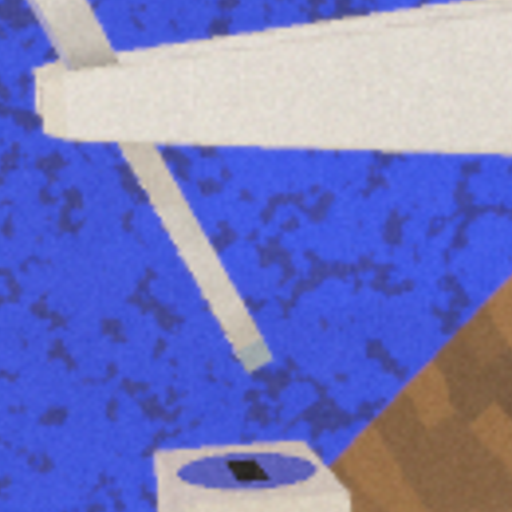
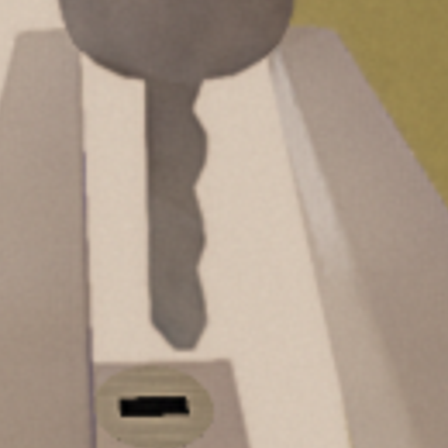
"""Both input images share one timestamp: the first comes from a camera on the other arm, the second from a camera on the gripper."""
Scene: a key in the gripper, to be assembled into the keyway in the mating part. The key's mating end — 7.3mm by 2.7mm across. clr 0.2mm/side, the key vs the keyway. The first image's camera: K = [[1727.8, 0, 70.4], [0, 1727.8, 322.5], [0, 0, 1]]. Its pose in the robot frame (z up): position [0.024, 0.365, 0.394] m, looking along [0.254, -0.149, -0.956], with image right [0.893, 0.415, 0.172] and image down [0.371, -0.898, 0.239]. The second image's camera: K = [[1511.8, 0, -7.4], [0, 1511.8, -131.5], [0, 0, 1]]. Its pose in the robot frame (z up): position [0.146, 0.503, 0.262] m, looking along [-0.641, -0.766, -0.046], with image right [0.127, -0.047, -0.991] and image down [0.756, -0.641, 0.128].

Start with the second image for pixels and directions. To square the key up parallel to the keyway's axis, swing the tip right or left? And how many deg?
2° left
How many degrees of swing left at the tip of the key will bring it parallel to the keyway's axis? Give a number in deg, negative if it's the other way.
2
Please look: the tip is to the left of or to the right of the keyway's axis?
Right
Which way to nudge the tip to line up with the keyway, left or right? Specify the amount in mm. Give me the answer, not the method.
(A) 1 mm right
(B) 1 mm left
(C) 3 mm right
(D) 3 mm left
D
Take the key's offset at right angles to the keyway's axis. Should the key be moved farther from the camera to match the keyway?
Yes
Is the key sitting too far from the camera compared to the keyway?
No
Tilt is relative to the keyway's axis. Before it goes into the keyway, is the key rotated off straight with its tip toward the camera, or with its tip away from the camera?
It's rotated with its tip toward the camera.
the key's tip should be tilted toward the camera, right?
no
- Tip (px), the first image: (258, 364)
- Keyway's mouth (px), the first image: (247, 471)
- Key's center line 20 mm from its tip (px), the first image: (157, 183)
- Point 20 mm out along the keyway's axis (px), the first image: (238, 263)
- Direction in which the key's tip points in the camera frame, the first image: [0.49, 0.85, 0.18]
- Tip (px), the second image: (183, 348)
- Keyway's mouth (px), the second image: (153, 406)
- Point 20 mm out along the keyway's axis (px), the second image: (155, 258)
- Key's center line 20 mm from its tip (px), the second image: (178, 160)
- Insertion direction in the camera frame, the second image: [0.03, 0.92, 0.38]
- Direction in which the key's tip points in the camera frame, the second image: [0.02, 1.00, -0.07]
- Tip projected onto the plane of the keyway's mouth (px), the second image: (181, 419)
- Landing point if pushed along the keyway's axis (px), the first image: (262, 461)
